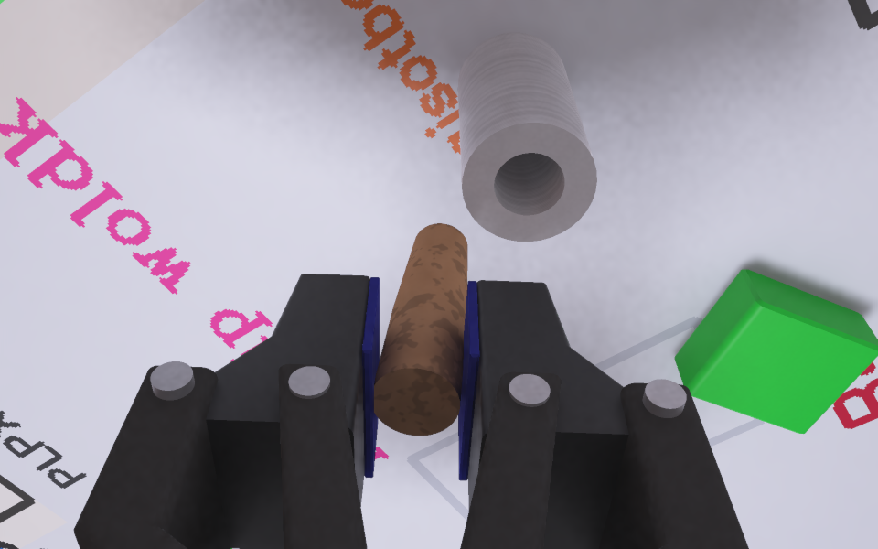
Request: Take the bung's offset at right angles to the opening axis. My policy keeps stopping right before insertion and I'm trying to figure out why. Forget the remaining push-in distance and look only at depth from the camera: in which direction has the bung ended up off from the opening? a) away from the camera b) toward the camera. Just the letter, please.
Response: a

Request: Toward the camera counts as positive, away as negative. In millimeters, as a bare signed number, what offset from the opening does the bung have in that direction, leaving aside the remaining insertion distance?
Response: -7

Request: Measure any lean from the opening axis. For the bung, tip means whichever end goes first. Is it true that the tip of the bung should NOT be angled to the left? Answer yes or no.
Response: no

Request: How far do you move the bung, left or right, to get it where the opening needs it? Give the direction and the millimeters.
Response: 15 mm right

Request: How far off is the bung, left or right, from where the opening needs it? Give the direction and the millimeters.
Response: 15 mm left
